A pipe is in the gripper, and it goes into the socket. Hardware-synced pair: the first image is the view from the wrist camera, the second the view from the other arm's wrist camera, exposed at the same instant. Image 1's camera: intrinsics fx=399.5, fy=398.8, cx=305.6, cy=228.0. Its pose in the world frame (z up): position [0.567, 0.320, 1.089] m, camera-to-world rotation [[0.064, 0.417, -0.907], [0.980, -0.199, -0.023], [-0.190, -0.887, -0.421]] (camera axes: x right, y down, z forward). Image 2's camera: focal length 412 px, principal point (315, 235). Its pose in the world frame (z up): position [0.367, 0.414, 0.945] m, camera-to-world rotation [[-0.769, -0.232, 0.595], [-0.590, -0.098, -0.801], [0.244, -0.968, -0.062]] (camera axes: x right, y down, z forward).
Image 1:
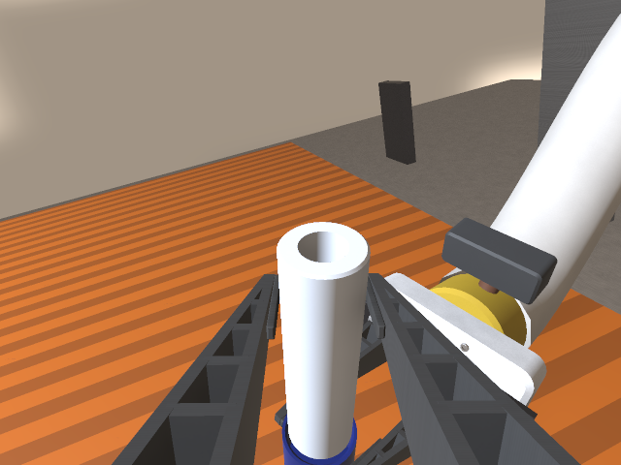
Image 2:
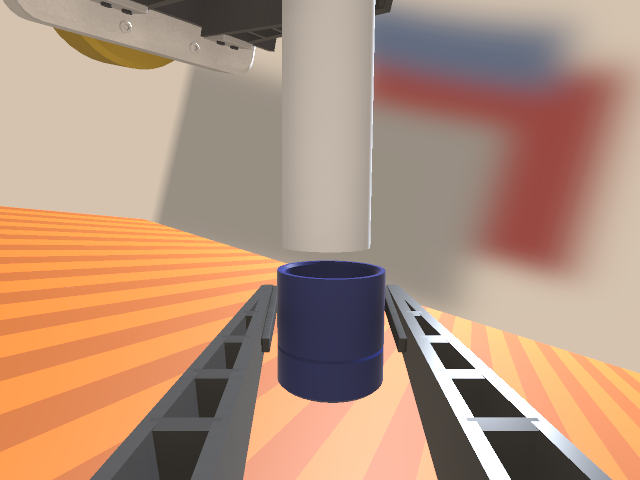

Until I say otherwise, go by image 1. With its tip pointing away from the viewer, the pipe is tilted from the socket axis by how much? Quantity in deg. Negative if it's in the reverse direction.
0

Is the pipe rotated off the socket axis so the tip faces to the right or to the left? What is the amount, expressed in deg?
0°

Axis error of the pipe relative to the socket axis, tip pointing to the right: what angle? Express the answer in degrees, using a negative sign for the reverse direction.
0

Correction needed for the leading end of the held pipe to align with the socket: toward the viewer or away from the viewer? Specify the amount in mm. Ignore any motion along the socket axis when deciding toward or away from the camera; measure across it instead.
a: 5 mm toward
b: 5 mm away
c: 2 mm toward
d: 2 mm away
d

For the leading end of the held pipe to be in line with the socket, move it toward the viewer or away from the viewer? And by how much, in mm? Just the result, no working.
2 mm away
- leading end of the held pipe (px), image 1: (320, 426)
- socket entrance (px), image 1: (319, 429)
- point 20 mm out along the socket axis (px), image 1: (319, 404)
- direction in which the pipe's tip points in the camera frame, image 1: [0.01, 0.82, 0.57]
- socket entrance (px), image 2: (331, 268)
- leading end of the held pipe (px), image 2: (325, 246)
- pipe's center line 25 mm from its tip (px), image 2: (326, 168)
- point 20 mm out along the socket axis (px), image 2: (331, 206)
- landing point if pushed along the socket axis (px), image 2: (325, 267)
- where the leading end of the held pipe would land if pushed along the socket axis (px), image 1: (319, 434)
